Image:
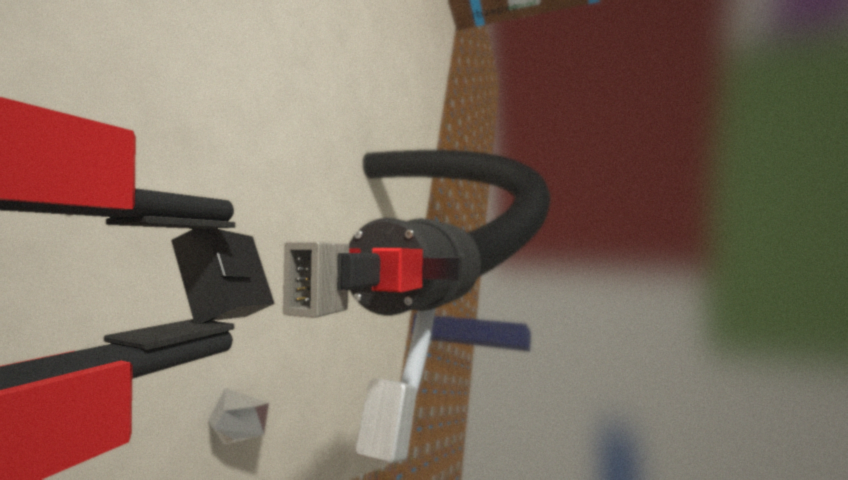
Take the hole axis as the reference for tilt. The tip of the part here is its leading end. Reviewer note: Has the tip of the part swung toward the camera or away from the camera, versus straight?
The tip has swung 11° away from the camera.
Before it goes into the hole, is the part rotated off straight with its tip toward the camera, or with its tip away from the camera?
It's rotated with its tip away from the camera.
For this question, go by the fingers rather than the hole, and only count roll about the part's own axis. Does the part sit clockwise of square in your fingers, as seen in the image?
No
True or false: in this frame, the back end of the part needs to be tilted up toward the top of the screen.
False
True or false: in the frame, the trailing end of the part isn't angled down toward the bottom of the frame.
True
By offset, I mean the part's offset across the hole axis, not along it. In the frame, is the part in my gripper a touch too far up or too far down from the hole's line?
up
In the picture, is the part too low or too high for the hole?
It's too high in the picture.
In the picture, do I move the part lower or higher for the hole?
Move it lower in the picture.
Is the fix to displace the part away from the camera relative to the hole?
Yes
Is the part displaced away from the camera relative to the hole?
No
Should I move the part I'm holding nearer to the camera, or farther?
I should move it farther.
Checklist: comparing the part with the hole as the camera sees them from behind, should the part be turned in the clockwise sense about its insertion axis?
Yes
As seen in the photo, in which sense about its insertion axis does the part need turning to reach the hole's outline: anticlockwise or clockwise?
clockwise
